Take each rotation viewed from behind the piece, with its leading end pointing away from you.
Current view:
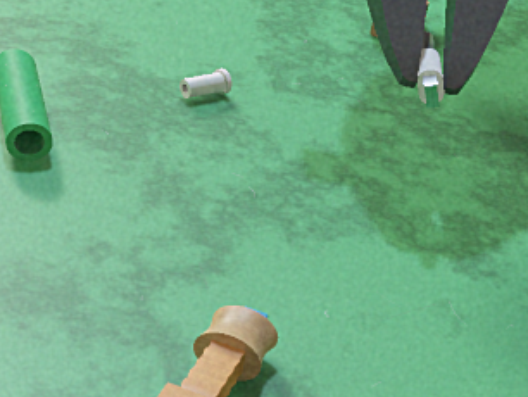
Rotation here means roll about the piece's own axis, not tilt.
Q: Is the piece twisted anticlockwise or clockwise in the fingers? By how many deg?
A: 18 deg clockwise
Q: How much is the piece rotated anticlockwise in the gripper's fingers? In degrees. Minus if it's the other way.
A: -18
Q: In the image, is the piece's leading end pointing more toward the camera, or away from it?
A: toward
